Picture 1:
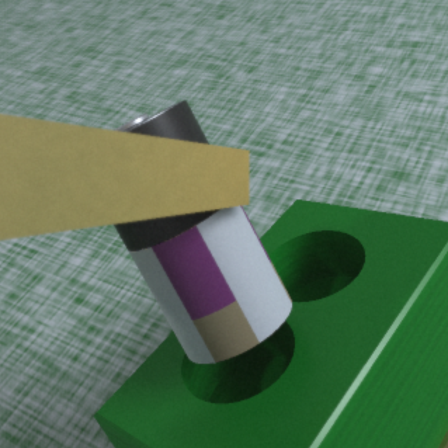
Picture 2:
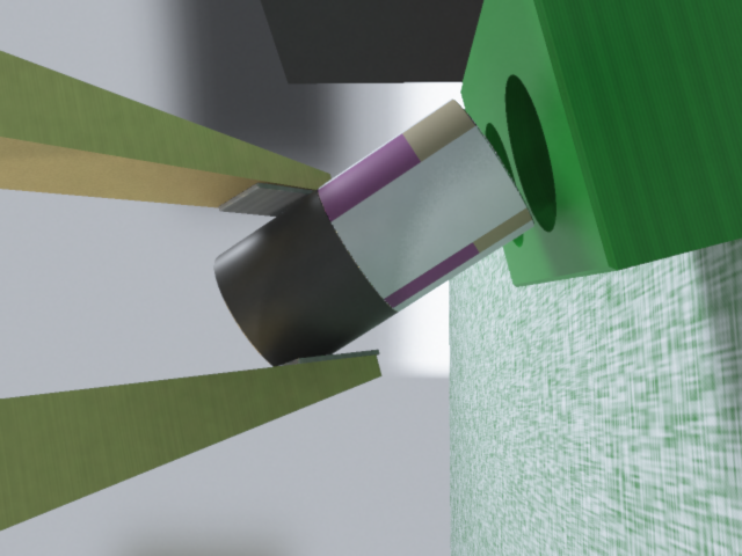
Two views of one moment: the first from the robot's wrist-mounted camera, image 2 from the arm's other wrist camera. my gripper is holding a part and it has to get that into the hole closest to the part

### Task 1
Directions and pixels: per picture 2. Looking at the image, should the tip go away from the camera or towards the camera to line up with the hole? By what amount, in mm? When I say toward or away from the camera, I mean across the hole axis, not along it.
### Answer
3.1 mm towards

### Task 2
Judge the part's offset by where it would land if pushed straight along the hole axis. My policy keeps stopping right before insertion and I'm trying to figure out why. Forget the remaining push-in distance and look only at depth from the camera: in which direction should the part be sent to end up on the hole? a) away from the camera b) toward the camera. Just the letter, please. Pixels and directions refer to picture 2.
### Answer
b

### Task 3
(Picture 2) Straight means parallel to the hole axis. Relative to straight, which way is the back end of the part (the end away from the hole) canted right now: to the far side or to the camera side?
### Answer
Far side

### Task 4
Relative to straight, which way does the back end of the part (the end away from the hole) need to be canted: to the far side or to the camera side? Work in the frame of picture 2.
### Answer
Camera side
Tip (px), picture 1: (239,327)
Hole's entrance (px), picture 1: (237,353)
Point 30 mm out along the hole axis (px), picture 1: (187,250)
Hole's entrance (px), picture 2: (529,154)
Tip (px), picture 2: (494,161)
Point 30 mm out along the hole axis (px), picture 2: (355,201)
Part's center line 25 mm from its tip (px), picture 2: (372,241)
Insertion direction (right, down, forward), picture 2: [0.97, -0.26, -0.03]
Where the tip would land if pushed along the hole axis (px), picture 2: (524,153)
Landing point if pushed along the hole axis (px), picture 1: (247,344)

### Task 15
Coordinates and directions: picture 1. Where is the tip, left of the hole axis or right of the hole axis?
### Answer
Right

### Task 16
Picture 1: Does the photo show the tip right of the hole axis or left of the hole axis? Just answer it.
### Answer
Right
